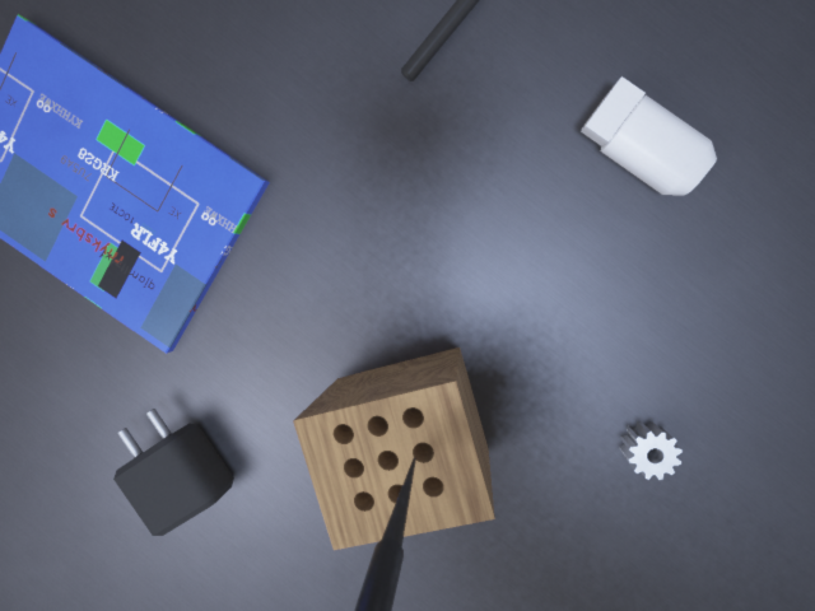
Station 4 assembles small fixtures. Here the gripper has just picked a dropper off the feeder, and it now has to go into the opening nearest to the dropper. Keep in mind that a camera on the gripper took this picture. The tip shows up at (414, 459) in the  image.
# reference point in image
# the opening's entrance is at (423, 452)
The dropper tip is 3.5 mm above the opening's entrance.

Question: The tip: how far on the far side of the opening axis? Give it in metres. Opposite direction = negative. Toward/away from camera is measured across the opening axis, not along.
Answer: 0.0015

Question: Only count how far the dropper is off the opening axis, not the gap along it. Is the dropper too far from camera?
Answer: Yes

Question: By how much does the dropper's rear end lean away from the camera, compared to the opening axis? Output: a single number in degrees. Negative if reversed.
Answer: 0.1
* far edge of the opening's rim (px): (420, 462)
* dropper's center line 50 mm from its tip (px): (389, 551)
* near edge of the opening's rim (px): (425, 442)
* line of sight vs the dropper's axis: 25.7°
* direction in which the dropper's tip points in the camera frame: [0.13, -0.12, 0.98]
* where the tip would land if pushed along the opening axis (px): (415, 454)
